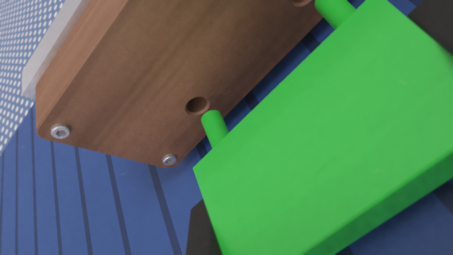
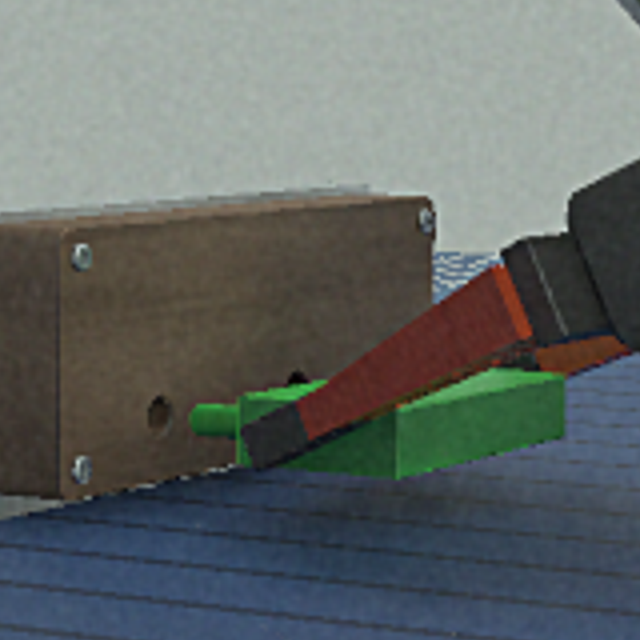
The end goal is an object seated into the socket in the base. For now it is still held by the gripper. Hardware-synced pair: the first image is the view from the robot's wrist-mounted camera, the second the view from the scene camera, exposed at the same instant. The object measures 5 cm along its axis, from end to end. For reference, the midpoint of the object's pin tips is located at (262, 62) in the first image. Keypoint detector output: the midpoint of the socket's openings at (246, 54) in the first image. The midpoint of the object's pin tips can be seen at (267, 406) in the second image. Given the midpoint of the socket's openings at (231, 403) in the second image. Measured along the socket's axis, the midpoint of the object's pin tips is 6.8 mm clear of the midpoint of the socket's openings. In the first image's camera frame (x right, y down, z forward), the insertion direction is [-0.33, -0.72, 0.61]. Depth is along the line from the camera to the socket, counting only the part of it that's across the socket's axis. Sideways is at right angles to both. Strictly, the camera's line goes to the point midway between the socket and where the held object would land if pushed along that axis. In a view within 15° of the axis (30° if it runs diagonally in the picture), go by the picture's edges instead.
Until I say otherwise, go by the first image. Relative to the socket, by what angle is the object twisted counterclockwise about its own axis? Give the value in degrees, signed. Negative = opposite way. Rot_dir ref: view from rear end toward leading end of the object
0
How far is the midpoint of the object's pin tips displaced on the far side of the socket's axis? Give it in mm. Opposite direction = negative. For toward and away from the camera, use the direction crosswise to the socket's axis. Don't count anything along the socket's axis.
0
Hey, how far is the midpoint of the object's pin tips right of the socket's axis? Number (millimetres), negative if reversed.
3
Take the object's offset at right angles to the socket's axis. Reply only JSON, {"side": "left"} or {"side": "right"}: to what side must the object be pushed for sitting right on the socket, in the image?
{"side": "left"}
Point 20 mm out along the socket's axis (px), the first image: (274, 101)
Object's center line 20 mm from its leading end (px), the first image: (295, 113)
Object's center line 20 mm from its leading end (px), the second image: (353, 413)
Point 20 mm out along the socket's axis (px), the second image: (316, 410)
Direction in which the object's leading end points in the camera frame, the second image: [-0.87, -0.02, 0.49]
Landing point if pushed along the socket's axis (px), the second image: (239, 403)
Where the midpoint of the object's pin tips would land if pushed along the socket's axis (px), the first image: (253, 48)
